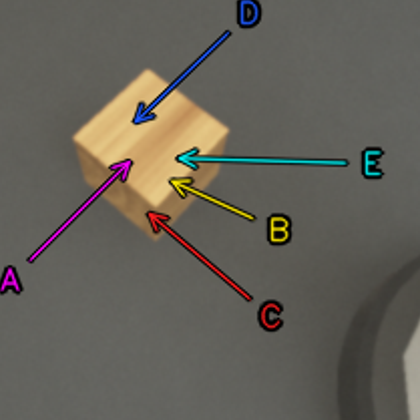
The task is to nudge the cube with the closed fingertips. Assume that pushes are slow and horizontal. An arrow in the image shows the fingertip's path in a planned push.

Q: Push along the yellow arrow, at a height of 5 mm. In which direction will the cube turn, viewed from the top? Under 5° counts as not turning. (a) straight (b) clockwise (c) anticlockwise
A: a
